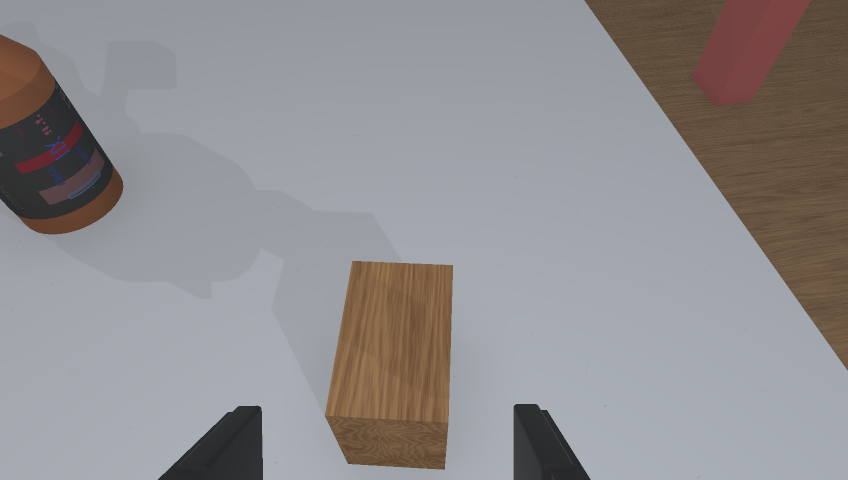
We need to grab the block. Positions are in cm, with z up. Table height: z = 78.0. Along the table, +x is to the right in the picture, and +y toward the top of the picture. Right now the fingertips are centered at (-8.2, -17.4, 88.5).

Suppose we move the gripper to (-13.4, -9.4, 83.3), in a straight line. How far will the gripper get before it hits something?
About 6.5 cm

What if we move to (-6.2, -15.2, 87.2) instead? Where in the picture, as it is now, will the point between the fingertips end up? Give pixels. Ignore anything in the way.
(454, 391)

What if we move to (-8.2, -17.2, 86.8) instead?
(391, 459)
